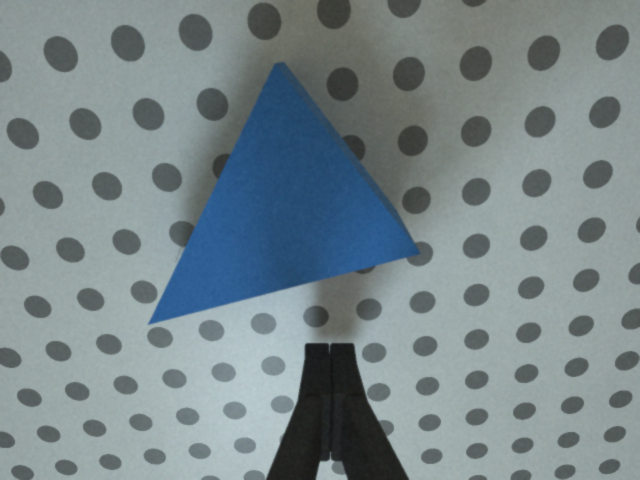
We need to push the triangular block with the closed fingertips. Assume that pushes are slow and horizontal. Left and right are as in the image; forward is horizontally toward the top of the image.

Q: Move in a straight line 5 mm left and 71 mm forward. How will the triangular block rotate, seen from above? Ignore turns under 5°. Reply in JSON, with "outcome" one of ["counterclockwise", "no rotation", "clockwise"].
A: {"outcome": "counterclockwise"}

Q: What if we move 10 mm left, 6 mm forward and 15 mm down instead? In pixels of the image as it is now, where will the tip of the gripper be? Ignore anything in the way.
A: (294, 330)
